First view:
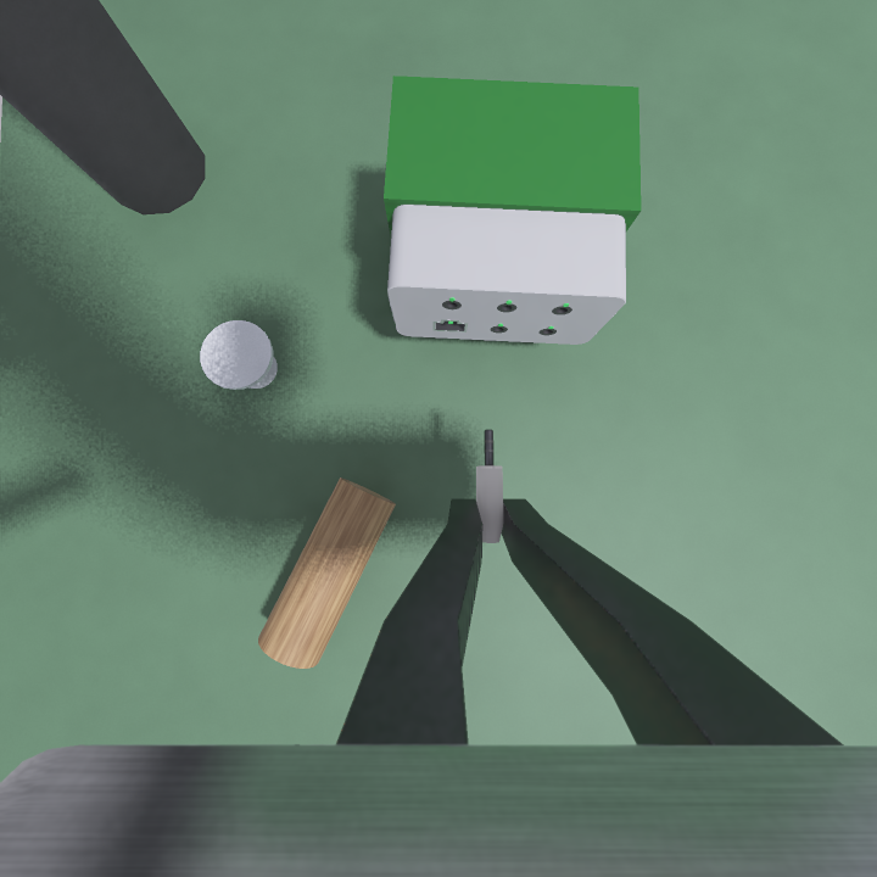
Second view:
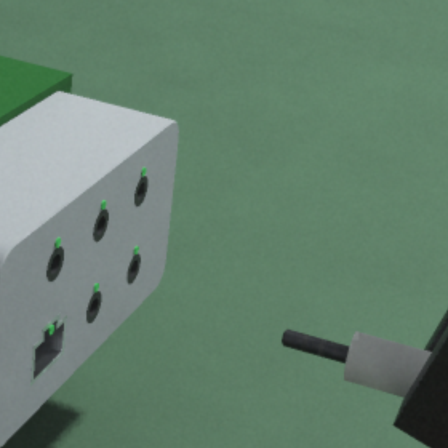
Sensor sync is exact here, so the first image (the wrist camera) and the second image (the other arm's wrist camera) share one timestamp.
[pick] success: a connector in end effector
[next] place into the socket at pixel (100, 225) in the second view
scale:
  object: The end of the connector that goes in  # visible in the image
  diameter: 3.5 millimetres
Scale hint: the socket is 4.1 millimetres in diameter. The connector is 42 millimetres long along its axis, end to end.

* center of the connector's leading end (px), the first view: [488, 429]
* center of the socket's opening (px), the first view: [506, 307]
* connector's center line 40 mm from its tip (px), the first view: [490, 537]
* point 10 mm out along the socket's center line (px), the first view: [506, 333]
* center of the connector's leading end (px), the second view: [283, 336]
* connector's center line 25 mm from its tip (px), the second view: [405, 371]
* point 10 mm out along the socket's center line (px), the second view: [143, 237]
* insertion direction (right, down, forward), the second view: [-0.91, -0.21, 0.35]
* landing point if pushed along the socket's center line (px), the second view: [88, 277]
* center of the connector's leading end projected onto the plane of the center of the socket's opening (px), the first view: [492, 319]

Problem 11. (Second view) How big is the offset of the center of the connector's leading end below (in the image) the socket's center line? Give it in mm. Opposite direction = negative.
11.1

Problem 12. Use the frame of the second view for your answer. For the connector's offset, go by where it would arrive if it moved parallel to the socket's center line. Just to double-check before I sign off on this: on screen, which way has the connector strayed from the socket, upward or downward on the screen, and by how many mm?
Downward, 11.1 mm

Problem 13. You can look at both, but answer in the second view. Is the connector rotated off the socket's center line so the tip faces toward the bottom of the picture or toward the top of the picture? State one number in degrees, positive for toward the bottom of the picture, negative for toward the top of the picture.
1

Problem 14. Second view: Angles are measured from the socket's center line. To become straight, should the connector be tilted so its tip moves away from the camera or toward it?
It should be tilted so its tip moves away from the camera.

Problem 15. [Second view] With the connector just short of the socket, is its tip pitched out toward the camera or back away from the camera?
Out toward the camera
